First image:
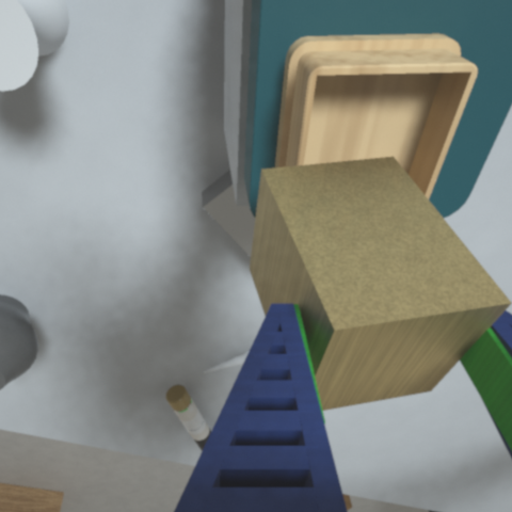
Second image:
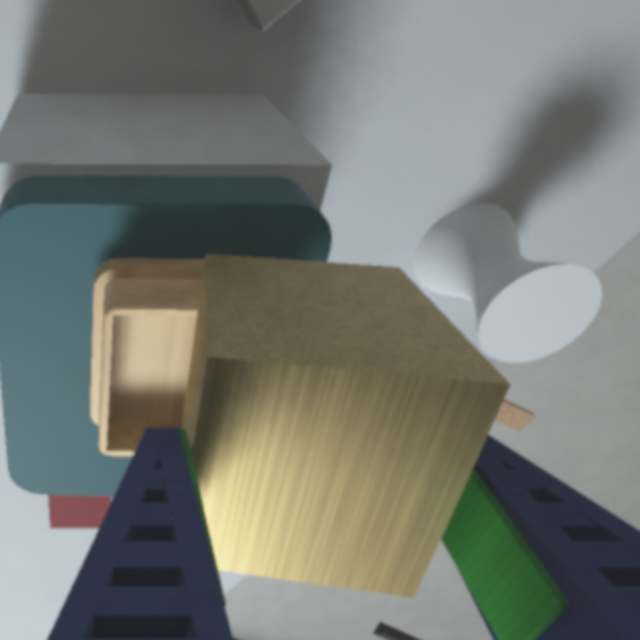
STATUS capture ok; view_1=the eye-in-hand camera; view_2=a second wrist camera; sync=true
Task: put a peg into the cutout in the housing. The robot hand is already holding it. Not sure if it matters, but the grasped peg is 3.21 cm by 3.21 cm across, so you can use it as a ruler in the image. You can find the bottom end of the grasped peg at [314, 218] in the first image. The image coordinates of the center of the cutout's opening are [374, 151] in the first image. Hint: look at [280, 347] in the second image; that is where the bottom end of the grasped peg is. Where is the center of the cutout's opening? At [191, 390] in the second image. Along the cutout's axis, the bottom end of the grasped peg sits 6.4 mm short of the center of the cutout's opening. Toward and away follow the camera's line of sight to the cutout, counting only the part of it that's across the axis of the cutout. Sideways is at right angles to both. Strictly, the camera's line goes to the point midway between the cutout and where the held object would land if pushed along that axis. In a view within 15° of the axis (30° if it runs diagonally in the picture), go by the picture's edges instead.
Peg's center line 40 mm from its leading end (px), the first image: [379, 343]
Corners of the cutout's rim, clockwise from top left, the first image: [316, 75], [472, 71], [419, 211], [296, 214]
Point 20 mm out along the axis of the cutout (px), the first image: [403, 190]
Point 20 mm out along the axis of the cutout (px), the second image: [203, 451]
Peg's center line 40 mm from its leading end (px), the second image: [312, 463]
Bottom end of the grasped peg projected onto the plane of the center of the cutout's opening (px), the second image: [273, 330]
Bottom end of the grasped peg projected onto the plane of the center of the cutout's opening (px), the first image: [309, 205]
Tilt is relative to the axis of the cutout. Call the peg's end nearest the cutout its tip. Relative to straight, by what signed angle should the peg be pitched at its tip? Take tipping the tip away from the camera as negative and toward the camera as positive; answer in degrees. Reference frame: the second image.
+10.7°
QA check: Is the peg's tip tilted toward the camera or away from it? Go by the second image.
The tip is tilted 10.7° away from the camera.
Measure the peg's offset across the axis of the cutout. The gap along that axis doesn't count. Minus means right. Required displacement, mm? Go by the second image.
18.6 mm
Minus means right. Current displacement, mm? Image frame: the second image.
-18.6 mm
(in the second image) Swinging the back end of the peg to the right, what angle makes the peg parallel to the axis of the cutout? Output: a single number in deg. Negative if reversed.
4.6
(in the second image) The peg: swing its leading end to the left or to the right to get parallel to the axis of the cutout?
Left
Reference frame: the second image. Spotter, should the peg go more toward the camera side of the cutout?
No
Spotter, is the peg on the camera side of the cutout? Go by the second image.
Yes
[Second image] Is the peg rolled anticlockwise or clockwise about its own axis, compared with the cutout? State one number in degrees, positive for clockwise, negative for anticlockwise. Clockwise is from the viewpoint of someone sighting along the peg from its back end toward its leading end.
0.6
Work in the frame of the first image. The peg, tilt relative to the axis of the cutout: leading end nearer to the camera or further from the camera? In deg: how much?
Nearer, 11.4°
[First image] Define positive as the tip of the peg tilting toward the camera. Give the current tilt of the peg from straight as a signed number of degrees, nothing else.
11.4
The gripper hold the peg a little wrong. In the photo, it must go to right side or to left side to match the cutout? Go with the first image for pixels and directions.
Right side
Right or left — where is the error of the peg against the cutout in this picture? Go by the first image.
Left
